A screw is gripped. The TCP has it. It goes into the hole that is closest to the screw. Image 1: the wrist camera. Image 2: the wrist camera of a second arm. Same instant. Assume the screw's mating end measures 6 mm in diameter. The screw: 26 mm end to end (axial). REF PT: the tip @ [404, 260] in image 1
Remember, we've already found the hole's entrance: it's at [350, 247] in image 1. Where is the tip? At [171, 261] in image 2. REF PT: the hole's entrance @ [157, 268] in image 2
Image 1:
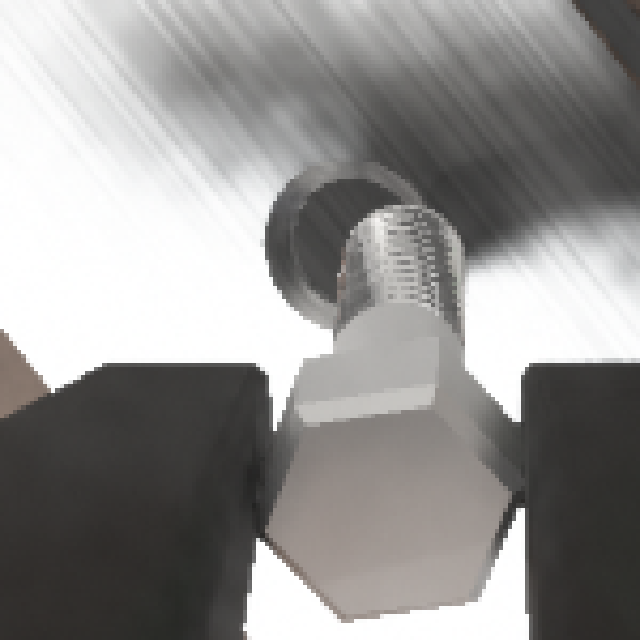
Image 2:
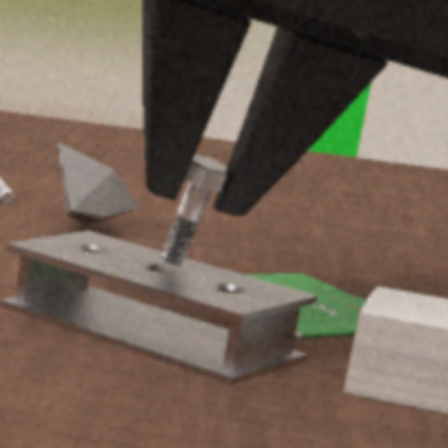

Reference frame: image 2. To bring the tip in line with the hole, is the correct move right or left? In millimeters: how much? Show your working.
Tip at [171, 261], hole at [157, 268]
Gap along the axis ≈ 1.8 mm
Pushed straight in, it lands at [170, 268]
Its miss has a component of 12.3 px right
Scale that way ≈ 4.11 px/mm
Offset = 12.3 / 4.11 = 3.0 mm
So: left, 3.0 mm
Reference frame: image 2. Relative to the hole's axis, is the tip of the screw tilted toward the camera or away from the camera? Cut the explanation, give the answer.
away
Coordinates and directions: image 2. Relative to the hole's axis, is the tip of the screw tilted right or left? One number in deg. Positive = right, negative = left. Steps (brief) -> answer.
Tip at [171, 261]
20 mm back along its center line: [200, 186]
If it were straight, that would be at [183, 179]
The difference has a component of 18.2 px right
At about 4.23 px/mm, that's 18.2 / 4.23 = 4.3 mm
Its tail end leans asin(4.3 / 20) = 12° that way, so its tip points left
So: -12
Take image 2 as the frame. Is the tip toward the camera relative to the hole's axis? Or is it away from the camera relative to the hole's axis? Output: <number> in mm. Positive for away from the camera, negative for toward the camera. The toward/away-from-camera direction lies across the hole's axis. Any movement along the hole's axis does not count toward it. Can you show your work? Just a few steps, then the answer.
Image 2: tip at [171, 261], hole at [157, 268]
Image 1: tip at [404, 260], hole at [350, 247]
Let g be the gap along the axis, d the offset away from image 2's camera, and s the offset to the right in image 2
s ≈ 3.0 mm
In image 2 it looks 2.0 mm out along the axis: 0.97 g + 0.22 d = 2.0
In image 1 it looks -1.6 mm out along the axis: 0.29 g - 0.81 d - 0.5 s = -1.6
Solving: g = 1.9 mm, d = 0.8 mm
So: +0.8
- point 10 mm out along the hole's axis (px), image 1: [300, 290]
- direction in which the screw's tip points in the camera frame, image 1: [0.00, -0.35, 0.94]
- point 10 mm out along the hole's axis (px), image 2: [163, 227]
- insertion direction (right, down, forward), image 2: [-0.10, 0.92, 0.38]
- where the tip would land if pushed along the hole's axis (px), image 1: [412, 252]
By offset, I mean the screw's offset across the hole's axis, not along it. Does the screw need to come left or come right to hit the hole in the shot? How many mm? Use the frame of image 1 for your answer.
Left, 3.1 mm
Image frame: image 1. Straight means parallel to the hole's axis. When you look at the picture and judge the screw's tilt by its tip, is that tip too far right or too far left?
The tip is too far left.
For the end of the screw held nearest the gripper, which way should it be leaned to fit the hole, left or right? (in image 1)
left
